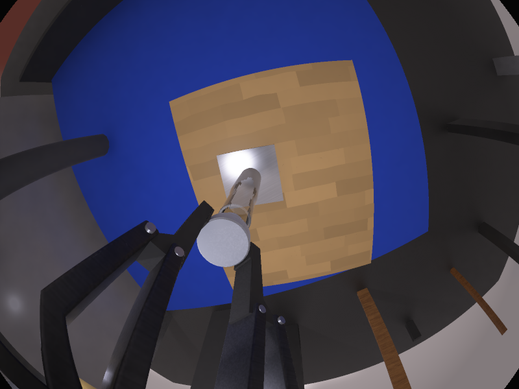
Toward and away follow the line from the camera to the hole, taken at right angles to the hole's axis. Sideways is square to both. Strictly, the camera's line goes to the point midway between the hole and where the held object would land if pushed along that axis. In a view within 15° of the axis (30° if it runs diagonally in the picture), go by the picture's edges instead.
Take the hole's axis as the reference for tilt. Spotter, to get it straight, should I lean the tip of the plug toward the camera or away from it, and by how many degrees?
Toward the camera, 12°
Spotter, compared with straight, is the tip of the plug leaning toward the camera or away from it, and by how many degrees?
Away from the camera, 12°
